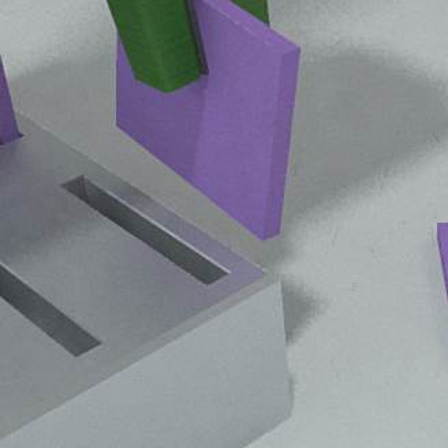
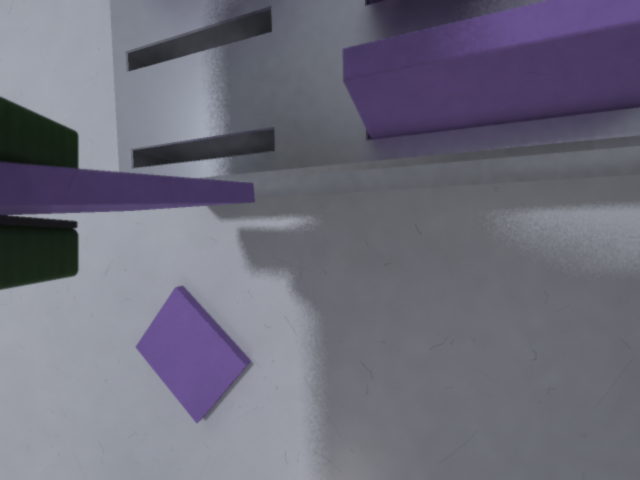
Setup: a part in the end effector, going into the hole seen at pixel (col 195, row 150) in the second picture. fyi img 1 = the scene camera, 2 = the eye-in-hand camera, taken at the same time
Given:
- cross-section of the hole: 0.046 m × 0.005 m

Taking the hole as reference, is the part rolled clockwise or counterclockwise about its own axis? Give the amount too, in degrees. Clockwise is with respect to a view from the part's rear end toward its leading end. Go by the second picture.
0°

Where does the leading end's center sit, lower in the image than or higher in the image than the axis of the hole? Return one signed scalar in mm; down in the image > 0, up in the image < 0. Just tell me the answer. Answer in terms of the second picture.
13

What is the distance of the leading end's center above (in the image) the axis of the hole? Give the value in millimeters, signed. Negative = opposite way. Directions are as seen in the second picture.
-13

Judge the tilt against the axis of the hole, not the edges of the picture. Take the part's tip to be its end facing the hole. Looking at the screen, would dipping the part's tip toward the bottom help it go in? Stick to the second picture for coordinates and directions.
Yes

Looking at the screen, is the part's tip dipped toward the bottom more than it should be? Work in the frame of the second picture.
No

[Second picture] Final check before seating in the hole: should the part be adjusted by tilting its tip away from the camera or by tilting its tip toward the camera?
It should be adjusted by tilting its tip 6° away from the camera.

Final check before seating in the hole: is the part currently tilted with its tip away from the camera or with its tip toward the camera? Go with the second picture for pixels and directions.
It is tilted with its tip 6° toward the camera.

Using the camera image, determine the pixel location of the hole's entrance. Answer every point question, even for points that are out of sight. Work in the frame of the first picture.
[141, 226]

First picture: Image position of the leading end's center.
[195, 179]

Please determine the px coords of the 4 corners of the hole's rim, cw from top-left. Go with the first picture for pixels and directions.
[61, 185], [83, 175], [229, 272], [206, 284]

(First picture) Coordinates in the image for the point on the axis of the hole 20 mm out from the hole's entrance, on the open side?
[125, 134]

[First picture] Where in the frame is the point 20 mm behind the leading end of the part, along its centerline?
[199, 88]

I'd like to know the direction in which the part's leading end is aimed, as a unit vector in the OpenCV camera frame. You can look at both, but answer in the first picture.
[-0.18, 0.74, 0.65]

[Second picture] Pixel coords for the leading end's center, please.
[183, 199]

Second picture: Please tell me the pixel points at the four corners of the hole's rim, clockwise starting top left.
[131, 149], [273, 128], [273, 150], [132, 167]

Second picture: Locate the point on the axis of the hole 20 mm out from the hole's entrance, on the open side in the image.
[120, 122]

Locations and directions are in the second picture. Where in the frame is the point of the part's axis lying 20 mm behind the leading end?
[90, 198]

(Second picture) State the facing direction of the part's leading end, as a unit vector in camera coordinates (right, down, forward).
[0.44, -0.15, 0.88]

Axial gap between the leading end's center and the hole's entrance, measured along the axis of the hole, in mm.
5 mm

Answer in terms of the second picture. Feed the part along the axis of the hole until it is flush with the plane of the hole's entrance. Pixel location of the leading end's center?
[197, 200]

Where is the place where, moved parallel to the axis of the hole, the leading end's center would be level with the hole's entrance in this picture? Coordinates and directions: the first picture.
[197, 199]

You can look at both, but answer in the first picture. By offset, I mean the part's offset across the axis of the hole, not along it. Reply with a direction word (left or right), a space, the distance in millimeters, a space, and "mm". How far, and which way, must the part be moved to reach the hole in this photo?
left 11 mm
